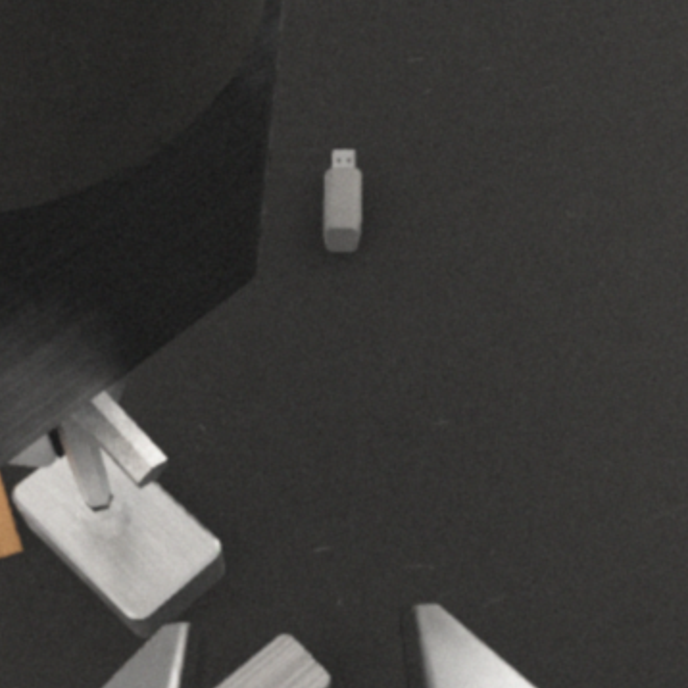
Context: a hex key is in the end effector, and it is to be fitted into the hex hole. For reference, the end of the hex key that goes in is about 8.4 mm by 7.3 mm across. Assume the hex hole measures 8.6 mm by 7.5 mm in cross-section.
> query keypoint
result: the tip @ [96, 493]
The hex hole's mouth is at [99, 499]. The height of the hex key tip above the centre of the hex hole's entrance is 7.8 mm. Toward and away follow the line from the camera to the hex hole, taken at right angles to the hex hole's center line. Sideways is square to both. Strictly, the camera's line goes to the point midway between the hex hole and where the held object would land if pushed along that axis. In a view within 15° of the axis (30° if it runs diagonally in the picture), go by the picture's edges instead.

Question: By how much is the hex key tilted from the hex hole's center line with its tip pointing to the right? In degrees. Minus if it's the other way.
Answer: -2
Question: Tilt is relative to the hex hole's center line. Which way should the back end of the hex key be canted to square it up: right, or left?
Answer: It should be canted left.
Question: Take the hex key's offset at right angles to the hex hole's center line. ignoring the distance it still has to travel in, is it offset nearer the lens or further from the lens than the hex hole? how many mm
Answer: nearer the lens, 3 mm
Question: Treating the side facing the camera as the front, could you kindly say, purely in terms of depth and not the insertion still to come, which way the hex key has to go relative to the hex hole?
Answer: Toward the back
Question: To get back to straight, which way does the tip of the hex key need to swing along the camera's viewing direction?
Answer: Toward the camera
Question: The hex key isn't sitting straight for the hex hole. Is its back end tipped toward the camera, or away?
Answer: Toward
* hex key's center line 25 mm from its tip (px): [86, 463]
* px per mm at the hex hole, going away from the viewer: 3.0
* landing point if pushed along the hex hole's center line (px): [102, 507]
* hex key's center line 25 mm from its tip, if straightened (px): [73, 442]
